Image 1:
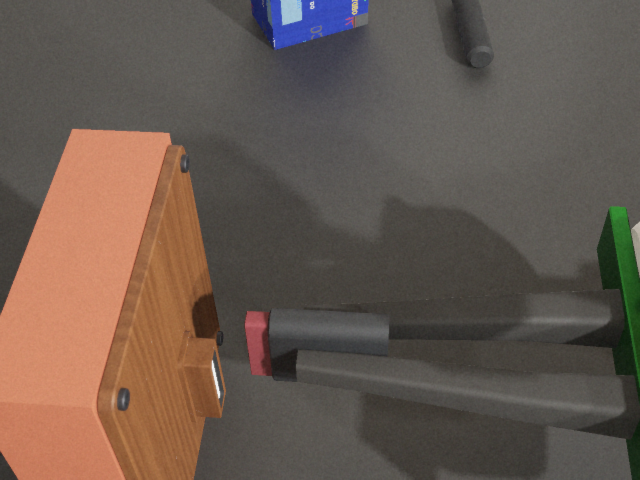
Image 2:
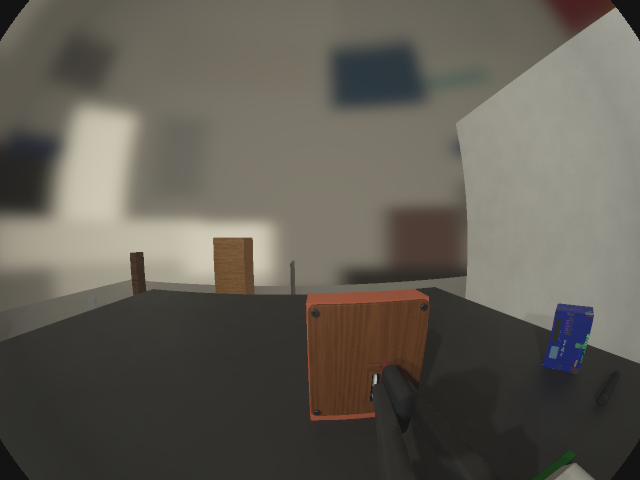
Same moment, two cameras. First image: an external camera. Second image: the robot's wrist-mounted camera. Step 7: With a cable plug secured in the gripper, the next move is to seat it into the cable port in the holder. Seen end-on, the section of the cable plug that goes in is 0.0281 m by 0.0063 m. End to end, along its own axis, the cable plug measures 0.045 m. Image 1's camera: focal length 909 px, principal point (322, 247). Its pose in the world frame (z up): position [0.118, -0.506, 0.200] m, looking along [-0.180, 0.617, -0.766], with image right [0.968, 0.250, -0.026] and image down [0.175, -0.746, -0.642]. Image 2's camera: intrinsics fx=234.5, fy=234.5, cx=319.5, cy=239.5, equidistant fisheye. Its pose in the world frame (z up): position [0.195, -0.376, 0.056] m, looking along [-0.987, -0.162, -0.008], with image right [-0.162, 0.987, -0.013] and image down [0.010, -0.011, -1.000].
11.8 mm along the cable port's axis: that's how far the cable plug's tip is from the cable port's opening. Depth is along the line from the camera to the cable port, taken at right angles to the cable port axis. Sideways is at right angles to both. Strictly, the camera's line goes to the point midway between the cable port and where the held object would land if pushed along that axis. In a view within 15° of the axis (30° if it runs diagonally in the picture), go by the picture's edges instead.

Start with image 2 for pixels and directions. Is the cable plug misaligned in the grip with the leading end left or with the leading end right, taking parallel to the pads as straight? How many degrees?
0°
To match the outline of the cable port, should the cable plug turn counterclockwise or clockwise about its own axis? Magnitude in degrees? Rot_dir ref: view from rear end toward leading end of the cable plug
2° counterclockwise
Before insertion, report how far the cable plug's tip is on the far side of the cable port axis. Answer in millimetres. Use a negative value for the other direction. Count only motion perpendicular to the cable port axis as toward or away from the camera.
-16
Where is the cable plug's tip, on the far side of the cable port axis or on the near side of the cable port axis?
near side
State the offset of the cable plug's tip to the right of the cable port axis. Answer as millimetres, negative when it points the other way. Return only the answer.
10
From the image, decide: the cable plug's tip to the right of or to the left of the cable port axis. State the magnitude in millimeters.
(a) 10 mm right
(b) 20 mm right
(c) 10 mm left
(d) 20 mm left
a
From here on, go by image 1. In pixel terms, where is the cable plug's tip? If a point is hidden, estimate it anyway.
(249, 343)
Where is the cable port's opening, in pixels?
(218, 379)
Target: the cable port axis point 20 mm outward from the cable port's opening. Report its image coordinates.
(277, 383)
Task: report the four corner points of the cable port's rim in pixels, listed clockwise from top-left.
(214, 347), (224, 392), (221, 409), (211, 364)
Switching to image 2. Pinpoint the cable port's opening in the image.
(375, 388)
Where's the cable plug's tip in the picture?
(384, 377)
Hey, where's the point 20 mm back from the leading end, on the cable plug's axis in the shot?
(392, 393)
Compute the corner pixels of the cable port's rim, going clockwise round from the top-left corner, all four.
(372, 374), (380, 373), (377, 400), (369, 401)
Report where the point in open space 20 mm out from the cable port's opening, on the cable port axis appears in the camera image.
(380, 403)
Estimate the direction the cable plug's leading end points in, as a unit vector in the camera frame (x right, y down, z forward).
[0.00, -0.01, 1.00]
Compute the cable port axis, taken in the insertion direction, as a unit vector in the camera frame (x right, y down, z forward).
[0.00, -0.01, 1.00]
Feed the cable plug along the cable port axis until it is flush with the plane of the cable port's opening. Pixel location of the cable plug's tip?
(380, 369)
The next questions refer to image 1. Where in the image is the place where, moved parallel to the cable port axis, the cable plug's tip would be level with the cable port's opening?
(213, 341)
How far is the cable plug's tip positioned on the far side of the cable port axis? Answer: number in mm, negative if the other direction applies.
-14
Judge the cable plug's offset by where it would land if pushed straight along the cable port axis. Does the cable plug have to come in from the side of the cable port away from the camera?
No
